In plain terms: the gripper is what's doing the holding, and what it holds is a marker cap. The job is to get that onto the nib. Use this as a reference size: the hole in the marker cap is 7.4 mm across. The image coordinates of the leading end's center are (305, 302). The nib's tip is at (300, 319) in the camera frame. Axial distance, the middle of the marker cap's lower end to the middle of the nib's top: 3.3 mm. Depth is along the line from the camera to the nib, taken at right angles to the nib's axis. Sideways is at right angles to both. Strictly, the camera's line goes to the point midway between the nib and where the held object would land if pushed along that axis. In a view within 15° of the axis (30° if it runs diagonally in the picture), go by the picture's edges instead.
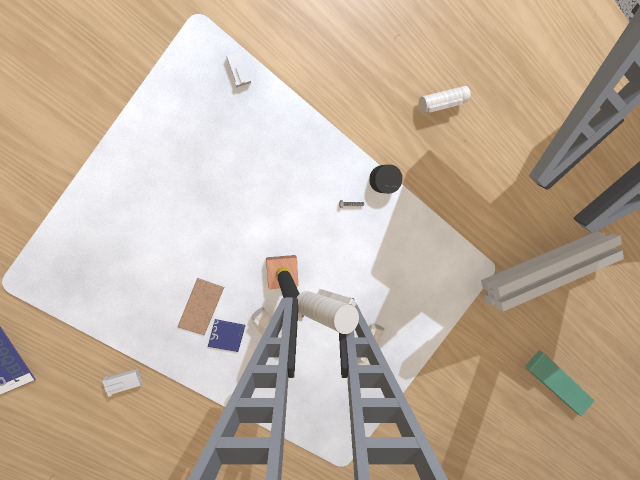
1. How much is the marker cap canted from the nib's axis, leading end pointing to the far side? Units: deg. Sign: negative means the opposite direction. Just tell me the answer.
0

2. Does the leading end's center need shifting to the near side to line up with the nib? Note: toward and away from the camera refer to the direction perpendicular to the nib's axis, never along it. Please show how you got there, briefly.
Leading end at (305, 302), nib at (300, 319)
Gap along the axis ≈ 3.3 mm
Pushed straight on, it lands at (304, 300)
Its miss has a component of 15.7 px to the near side
Scale that way ≈ 2.04 px/mm
Offset = 15.7 / 2.04 = 7.7 mm
=> no

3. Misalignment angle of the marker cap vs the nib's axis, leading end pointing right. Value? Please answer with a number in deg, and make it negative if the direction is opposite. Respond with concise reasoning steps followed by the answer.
Leading end at (305, 302)
30 mm back along its center line: (342, 317)
If it were straight, that would be at (319, 331)
The difference has a component of 26.7 px right
At about 2.71 px/mm, that's 26.7 / 2.71 = 9.9 mm
Its rear end leans asin(9.9 / 30) = 19° that way, so its leading end points left
=> -19

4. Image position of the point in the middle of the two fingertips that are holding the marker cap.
(317, 303)

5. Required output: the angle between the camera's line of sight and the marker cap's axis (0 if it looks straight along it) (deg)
29
